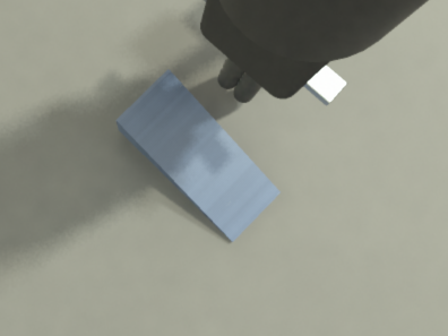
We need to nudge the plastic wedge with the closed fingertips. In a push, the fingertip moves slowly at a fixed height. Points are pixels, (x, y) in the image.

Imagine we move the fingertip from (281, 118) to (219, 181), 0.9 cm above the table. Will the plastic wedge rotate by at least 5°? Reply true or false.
true
